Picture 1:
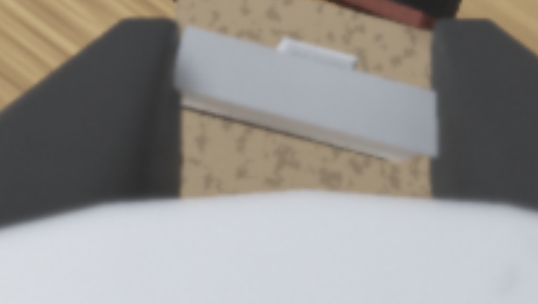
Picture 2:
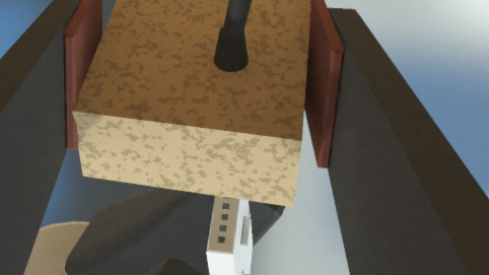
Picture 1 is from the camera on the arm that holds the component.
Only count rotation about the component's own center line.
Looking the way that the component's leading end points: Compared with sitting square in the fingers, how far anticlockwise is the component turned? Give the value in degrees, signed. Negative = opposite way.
-14
